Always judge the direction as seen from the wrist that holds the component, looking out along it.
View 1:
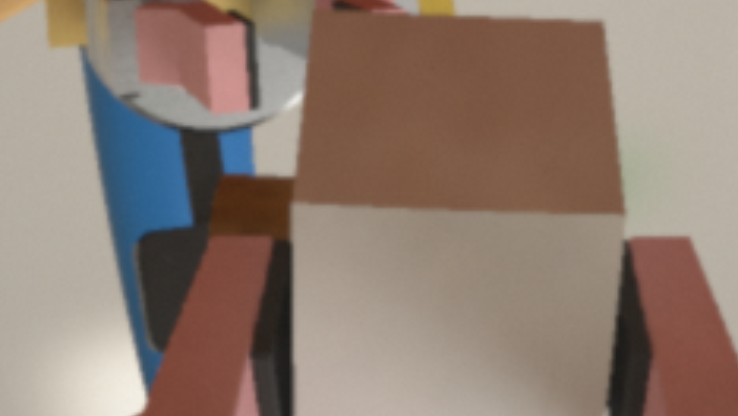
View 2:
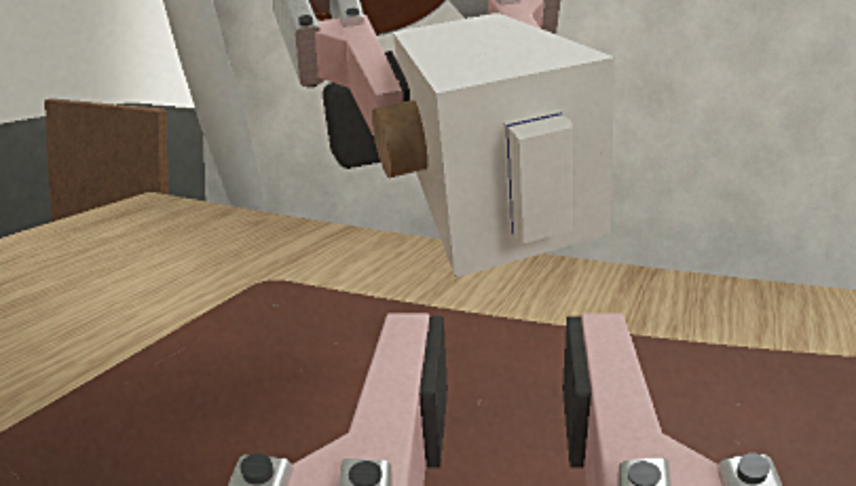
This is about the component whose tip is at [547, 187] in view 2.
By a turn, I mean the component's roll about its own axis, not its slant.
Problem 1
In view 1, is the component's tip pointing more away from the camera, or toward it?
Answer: away

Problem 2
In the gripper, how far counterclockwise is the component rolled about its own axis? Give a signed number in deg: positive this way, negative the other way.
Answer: -2

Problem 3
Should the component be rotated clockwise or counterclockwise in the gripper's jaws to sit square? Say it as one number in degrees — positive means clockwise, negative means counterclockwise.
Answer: -2

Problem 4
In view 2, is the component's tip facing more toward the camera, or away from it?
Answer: toward
